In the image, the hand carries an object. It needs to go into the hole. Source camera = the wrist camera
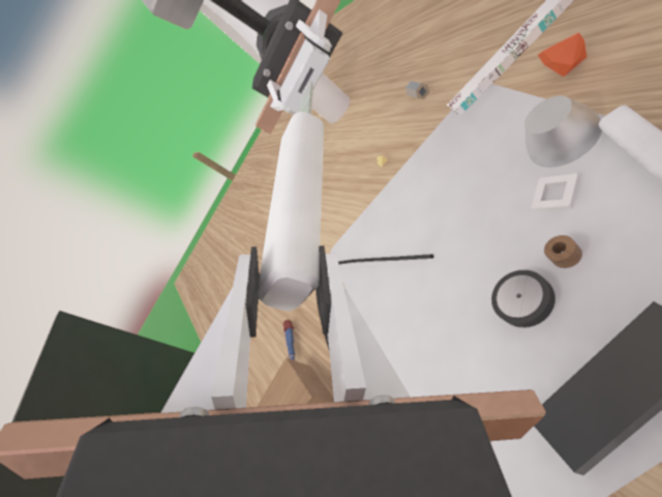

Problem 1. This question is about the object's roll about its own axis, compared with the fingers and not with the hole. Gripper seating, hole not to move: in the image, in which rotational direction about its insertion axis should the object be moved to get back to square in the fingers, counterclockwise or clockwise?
Counterclockwise
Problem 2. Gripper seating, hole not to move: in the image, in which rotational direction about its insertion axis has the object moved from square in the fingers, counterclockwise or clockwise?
Clockwise
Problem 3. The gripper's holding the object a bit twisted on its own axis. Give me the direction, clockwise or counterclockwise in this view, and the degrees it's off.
Clockwise, 24°
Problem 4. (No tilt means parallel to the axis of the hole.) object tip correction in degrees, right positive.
-8
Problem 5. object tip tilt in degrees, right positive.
8
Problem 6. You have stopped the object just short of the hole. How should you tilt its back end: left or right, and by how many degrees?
Right, 8°
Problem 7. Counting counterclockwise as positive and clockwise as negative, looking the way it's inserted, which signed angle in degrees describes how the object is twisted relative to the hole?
5°
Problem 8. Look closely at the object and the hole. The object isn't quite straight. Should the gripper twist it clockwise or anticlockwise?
clockwise
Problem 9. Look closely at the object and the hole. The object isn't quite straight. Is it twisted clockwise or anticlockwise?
anticlockwise
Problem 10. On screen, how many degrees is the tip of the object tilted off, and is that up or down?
14°, up
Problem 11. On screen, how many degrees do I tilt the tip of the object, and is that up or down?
14°, down
